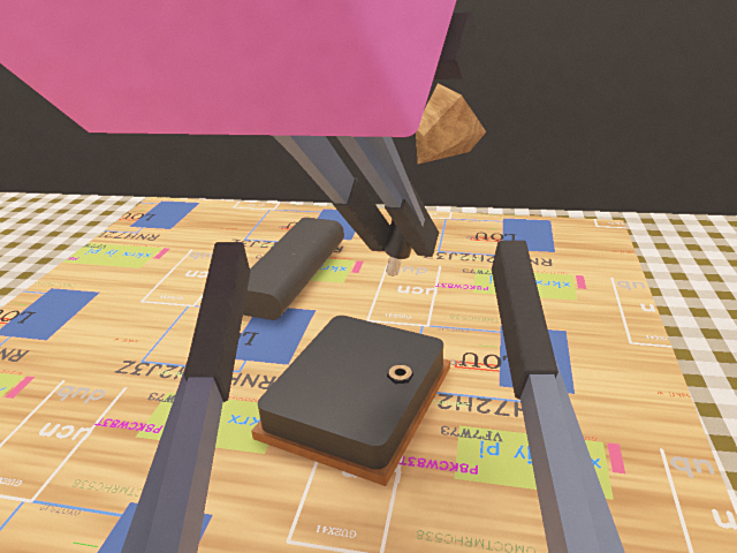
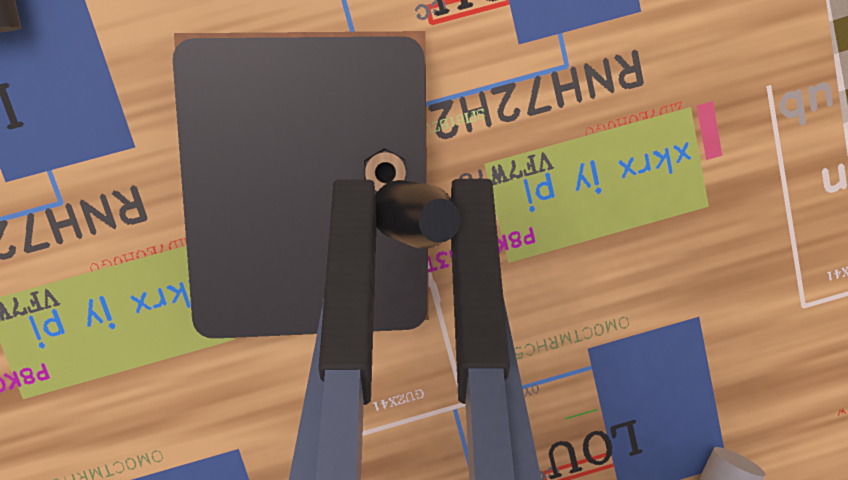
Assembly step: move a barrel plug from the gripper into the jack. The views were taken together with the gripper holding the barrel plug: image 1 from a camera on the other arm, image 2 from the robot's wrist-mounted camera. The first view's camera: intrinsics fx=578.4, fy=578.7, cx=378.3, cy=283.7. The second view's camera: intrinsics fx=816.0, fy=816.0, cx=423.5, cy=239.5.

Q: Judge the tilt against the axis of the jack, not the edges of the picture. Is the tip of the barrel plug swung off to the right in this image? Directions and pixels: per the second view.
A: No.

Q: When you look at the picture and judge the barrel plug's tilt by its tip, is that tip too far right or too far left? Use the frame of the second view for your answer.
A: The tip is too far left.

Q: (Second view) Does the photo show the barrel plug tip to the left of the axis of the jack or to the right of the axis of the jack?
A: Left

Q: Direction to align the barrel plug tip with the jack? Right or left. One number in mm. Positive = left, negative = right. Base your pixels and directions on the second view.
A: -3.5

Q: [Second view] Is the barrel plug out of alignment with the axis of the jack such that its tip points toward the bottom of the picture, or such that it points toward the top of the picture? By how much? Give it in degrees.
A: 5° down

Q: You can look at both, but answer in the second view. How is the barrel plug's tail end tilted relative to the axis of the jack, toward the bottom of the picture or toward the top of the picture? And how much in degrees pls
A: 5° up
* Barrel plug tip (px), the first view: (391, 273)
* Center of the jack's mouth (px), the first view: (400, 372)
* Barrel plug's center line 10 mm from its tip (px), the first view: (396, 254)
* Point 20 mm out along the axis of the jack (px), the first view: (399, 338)
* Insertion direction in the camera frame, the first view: [0.03, 0.85, 0.52]
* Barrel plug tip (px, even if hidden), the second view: (383, 205)
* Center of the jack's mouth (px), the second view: (385, 172)
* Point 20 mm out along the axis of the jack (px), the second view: (390, 182)
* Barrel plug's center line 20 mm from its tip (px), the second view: (414, 213)
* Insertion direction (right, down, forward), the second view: [-0.10, -0.21, 0.97]
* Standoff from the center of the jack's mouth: 53.8 mm
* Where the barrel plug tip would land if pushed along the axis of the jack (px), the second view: (372, 172)
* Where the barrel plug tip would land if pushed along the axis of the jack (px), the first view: (393, 370)

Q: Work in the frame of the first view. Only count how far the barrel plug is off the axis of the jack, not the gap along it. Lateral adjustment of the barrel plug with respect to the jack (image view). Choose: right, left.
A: Right
